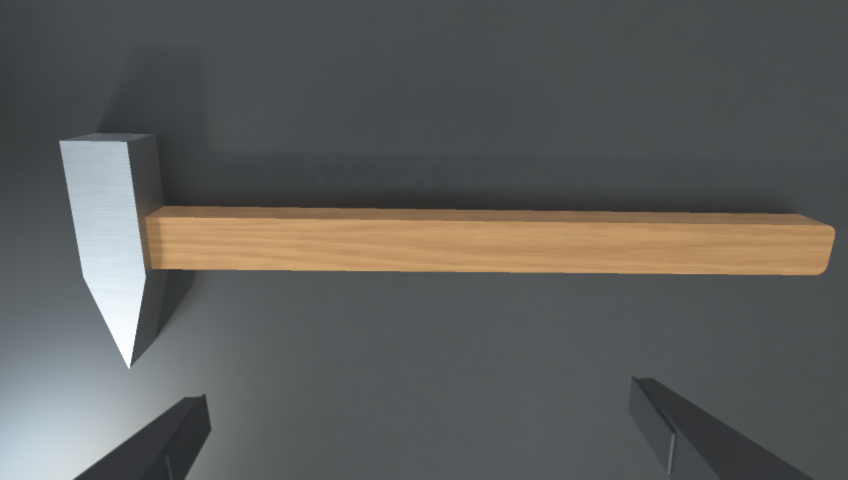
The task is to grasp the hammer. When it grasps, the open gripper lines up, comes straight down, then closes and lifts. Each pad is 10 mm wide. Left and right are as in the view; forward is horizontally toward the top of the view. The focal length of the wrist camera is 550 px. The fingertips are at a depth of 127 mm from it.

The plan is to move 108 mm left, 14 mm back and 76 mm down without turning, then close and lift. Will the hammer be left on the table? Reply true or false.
false
